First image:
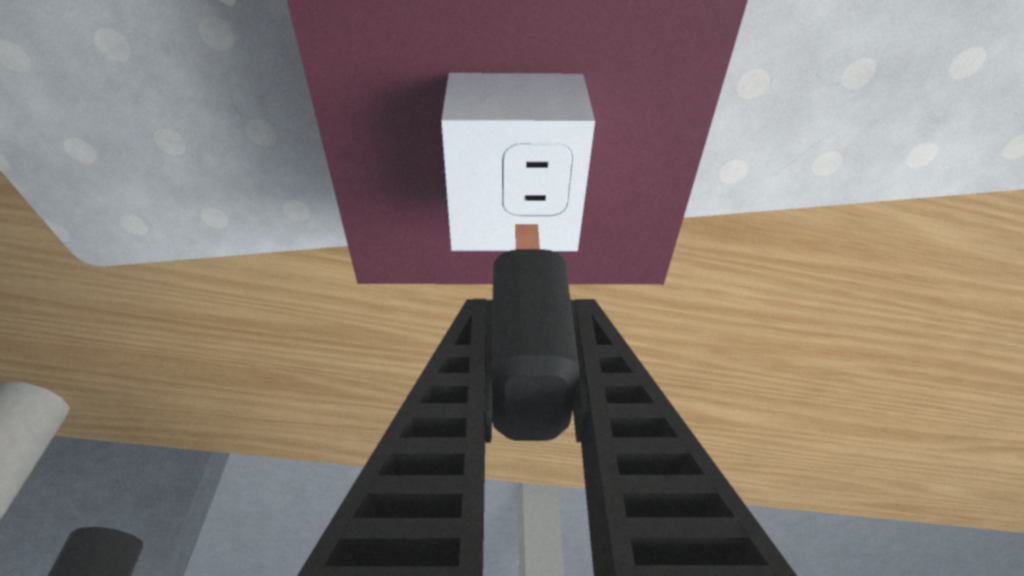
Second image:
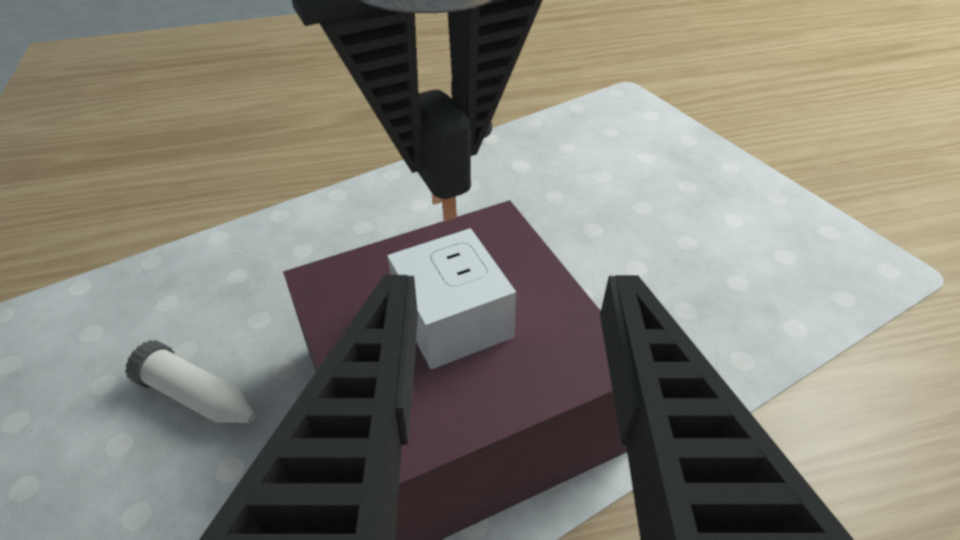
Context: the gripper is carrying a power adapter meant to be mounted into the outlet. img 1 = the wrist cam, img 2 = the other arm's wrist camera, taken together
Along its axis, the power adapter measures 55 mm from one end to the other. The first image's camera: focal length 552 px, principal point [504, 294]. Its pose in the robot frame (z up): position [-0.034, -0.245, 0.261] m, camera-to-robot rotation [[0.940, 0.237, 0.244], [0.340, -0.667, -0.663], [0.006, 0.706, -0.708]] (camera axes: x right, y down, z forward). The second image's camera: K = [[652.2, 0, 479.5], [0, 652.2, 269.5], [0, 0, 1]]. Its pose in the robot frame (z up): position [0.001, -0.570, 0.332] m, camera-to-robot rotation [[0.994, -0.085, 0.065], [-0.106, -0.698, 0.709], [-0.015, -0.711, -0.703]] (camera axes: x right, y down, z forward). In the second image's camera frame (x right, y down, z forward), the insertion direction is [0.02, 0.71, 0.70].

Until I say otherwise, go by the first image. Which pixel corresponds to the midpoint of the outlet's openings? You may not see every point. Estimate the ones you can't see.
[536, 181]
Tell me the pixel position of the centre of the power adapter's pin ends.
[525, 242]
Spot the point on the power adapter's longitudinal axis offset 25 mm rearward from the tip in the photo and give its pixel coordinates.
[528, 308]
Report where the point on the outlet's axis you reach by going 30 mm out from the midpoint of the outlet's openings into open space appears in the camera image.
[541, 239]
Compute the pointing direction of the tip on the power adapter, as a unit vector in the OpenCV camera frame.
[-0.01, -0.72, 0.69]
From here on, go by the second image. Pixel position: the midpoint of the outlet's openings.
[458, 263]
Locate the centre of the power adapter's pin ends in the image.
[444, 210]
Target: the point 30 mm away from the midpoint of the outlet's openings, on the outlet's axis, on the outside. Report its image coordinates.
[456, 217]
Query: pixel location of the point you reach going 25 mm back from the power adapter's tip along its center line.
[441, 166]
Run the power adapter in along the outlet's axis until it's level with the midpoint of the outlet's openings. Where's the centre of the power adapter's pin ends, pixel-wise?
[448, 264]
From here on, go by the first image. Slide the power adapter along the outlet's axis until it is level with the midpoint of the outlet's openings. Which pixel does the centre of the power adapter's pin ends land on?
[522, 176]
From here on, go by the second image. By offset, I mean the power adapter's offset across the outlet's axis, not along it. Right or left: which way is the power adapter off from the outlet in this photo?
It's off to the left.
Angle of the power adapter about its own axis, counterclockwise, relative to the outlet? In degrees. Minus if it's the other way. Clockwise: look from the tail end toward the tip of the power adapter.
0
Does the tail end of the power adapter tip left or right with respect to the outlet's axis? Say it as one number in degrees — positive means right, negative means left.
0
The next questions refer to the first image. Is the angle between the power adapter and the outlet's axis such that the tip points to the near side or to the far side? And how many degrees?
near side, 1°
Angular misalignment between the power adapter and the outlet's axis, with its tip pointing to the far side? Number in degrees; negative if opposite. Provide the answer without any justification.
-1
